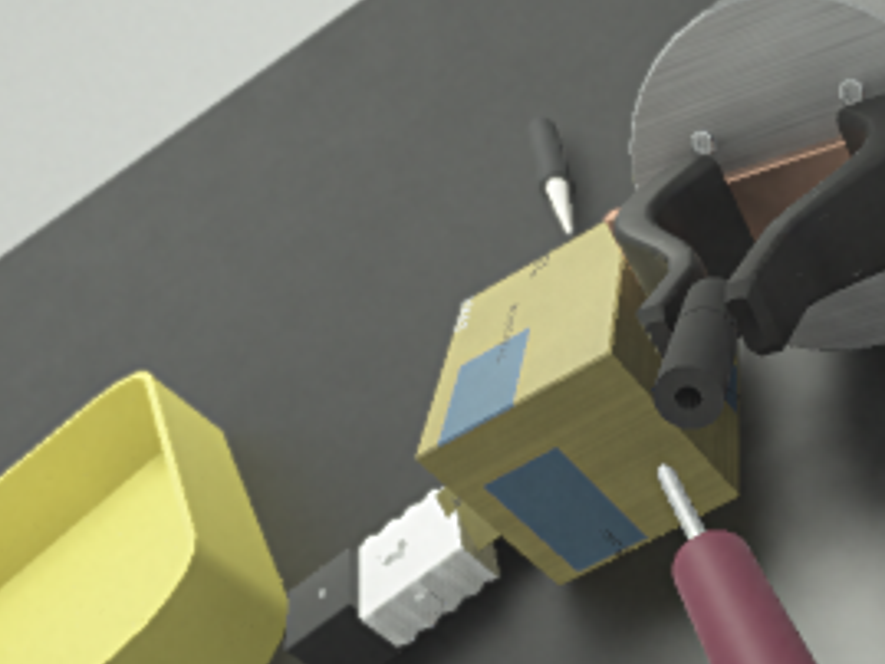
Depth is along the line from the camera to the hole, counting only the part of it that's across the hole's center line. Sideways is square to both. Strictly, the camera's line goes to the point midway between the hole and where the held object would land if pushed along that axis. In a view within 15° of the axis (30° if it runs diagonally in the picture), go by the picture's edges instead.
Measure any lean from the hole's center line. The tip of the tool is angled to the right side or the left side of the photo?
It is angled to the left side.
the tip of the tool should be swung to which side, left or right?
right
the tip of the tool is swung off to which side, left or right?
left
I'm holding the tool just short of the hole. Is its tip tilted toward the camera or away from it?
Away from the camera.
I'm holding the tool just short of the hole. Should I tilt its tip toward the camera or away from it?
Toward the camera.
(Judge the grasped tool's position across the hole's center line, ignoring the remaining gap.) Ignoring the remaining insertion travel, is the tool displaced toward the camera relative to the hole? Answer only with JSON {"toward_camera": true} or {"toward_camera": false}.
{"toward_camera": true}
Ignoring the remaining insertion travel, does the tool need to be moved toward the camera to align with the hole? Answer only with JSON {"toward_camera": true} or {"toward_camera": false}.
{"toward_camera": false}
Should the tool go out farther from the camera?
Yes
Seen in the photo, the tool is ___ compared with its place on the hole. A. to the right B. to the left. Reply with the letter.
B
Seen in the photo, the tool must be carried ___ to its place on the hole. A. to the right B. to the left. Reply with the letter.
A
